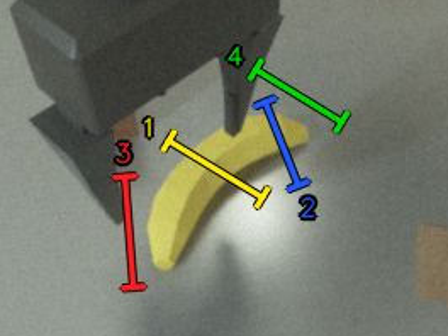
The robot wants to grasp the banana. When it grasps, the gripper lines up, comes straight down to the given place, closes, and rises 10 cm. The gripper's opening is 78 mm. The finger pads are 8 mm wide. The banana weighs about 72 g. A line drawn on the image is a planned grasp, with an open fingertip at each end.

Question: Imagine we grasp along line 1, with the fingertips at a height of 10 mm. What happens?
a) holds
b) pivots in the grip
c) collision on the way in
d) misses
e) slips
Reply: a
